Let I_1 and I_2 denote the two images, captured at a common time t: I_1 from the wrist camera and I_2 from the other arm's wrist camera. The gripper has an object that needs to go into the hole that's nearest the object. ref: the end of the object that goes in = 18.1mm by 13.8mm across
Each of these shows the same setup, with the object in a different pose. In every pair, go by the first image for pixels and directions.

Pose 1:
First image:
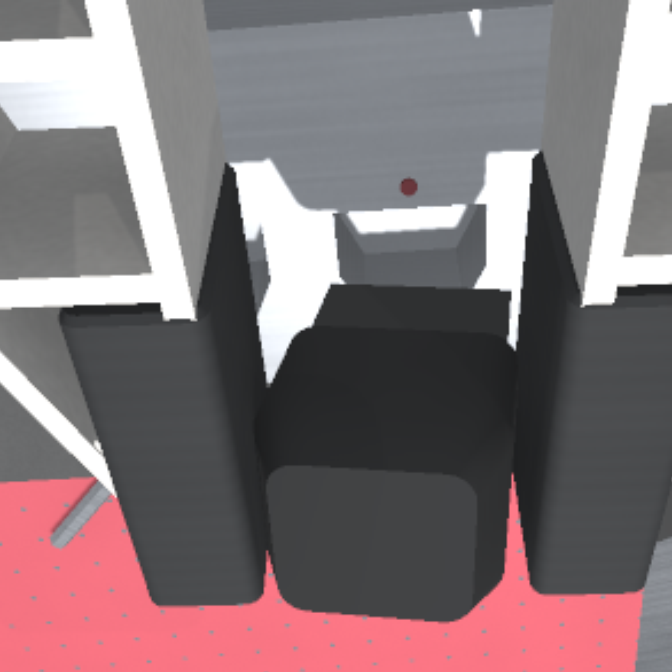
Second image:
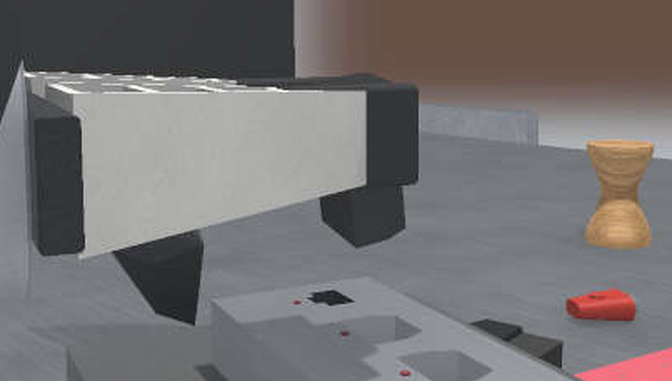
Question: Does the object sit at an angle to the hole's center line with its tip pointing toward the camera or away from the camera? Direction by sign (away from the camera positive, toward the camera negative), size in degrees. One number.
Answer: +10

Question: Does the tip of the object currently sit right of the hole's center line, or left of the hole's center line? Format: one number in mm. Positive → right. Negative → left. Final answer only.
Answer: +0.3

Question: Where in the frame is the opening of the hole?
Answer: (411, 261)

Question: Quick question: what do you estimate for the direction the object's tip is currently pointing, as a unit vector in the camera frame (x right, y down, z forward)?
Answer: [0.15, -0.62, 0.77]

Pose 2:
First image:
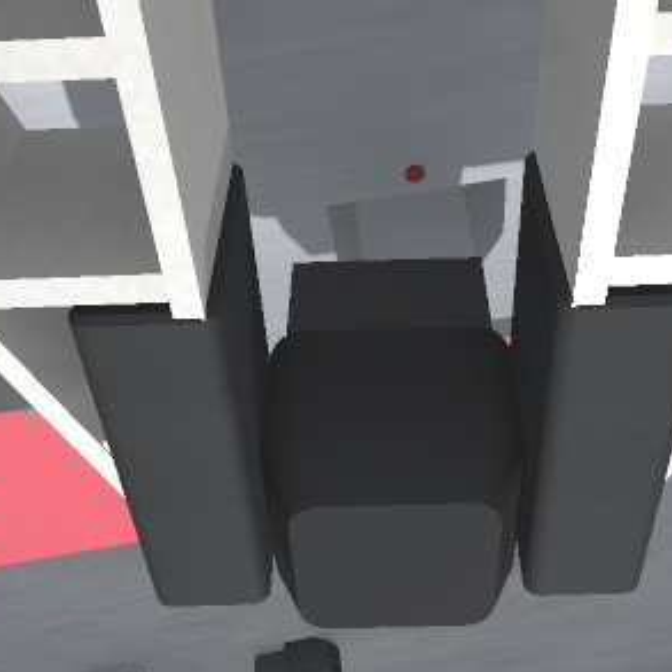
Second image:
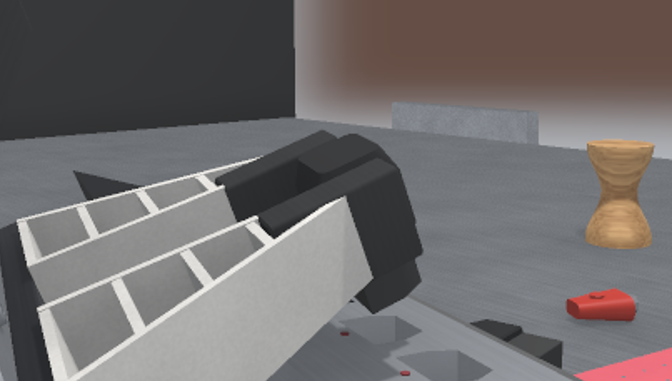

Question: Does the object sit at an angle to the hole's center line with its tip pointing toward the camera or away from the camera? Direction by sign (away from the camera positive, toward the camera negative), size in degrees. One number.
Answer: +21

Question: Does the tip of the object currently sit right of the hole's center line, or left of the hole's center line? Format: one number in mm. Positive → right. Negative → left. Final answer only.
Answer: -4.5

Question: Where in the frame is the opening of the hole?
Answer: (419, 237)

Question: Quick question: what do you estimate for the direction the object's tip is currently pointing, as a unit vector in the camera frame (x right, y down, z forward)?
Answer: [-0.01, -0.74, 0.67]
